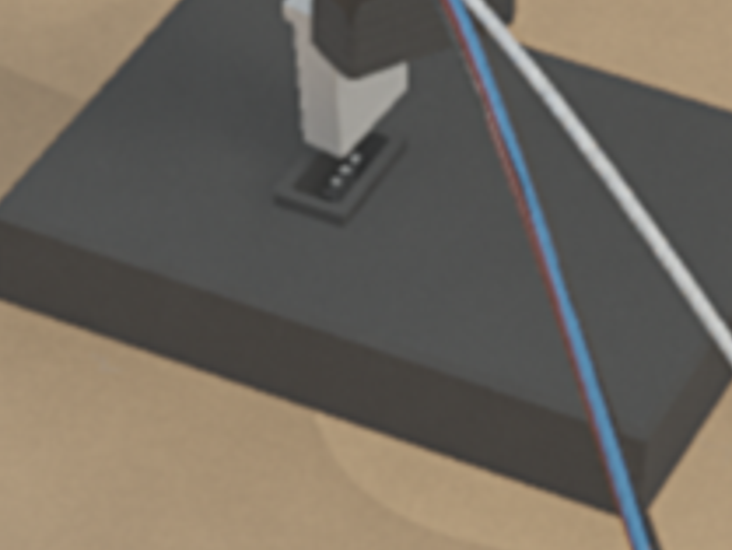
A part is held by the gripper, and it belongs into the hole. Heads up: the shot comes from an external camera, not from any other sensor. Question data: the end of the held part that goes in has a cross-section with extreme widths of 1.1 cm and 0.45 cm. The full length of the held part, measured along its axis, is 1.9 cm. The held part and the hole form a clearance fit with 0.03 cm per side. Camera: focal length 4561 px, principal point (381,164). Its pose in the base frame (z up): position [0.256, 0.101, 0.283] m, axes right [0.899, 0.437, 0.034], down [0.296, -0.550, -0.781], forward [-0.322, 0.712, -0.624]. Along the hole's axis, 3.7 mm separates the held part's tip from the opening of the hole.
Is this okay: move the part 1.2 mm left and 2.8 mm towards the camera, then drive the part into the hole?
No. Swing the part's top 4° right and 10° away from the camera, pivoting on its tip. Turn it 9° counterclockwise, as seen from its top. Then make that move, and guide it straight in.
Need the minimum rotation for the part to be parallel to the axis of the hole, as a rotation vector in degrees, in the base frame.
[-11, 0, 0]
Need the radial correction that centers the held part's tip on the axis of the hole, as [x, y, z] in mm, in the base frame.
[0.1, -3.1, 0.0]
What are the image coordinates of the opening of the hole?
(341,162)
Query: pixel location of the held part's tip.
(356,113)
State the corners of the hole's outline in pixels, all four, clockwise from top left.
(344,121), (392,137), (338,205), (289,188)
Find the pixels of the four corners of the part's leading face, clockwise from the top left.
(370,68), (409,87), (342,160), (302,140)
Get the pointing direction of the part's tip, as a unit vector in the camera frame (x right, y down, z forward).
[0.04, 0.66, 0.75]
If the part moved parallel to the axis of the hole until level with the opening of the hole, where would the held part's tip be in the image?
(355,144)
